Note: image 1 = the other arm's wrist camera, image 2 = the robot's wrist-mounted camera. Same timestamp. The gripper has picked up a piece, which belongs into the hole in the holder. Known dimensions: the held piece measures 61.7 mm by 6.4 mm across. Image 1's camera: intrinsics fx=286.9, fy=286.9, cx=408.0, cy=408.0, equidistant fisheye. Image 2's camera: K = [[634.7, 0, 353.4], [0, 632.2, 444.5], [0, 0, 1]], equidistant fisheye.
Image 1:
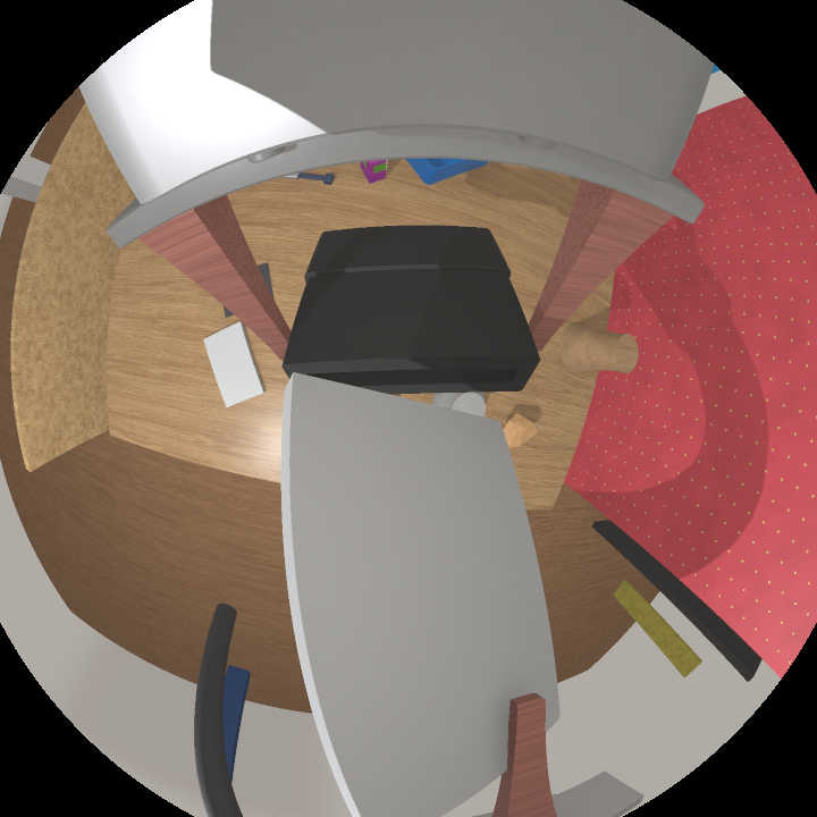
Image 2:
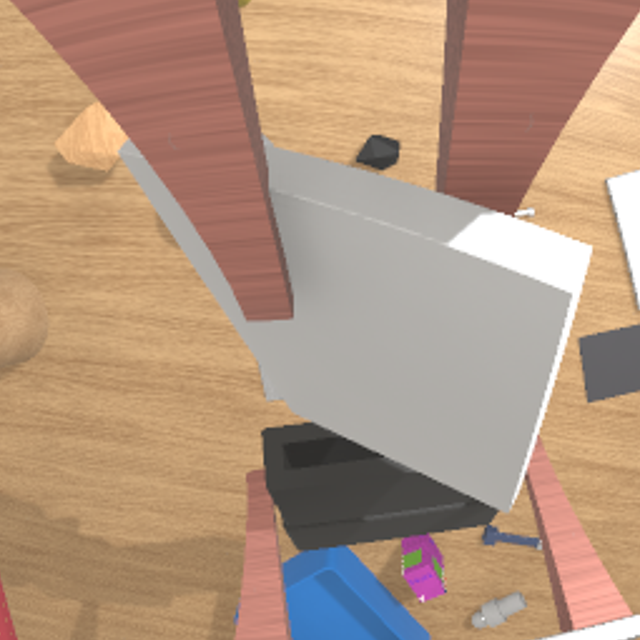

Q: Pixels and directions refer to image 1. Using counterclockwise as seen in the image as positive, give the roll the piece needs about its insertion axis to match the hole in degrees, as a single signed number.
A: 37

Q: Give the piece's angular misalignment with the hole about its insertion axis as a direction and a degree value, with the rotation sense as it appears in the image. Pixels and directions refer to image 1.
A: clockwise 37 deg

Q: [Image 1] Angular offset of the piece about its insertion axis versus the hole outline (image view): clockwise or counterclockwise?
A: clockwise

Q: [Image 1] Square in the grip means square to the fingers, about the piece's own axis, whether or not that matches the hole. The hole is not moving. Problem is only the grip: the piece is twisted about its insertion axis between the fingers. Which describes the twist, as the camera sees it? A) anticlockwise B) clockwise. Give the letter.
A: B

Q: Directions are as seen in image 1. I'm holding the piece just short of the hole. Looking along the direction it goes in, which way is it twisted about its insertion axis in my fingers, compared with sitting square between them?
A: Clockwise

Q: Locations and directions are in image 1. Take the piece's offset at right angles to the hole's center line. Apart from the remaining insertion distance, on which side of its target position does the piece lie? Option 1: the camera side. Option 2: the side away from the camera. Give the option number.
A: 1

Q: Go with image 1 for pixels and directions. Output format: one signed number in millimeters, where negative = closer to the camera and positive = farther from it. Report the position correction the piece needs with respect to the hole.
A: 8

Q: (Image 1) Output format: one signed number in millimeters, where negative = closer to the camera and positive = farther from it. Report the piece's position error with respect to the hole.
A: -8

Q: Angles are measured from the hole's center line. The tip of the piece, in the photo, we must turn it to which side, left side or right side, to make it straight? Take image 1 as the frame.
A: right

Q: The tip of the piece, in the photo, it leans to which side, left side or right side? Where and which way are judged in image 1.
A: left
